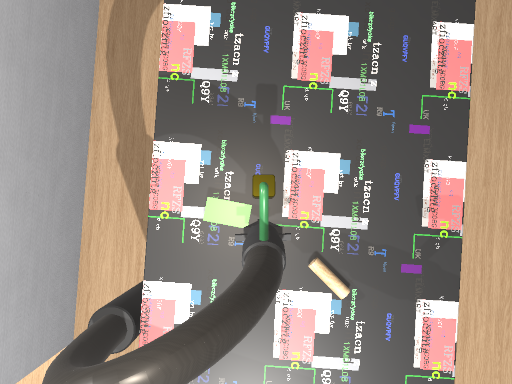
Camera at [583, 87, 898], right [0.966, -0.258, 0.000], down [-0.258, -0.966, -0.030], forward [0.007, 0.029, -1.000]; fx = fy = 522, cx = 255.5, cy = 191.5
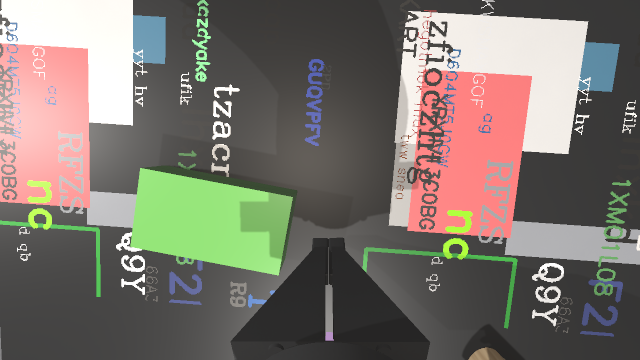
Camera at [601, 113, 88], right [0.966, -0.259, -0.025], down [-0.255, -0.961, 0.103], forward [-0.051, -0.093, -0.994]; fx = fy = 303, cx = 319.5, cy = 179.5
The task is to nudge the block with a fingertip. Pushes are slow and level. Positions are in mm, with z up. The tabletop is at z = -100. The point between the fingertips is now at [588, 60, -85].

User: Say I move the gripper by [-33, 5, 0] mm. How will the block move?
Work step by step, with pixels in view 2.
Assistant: The push goes from [328, 242] to [271, 248].
In view 2, it goes mostly left.
The center of mass is at [218, 217].
The push's line passes below the center of mass.
Pushing left, below the center of mass, turns it clockwise.
Answer: It slides, and turns clockwise by about 10° (seen from above).

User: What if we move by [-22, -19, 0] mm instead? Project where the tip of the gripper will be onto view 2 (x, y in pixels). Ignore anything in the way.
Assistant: [301, 281]
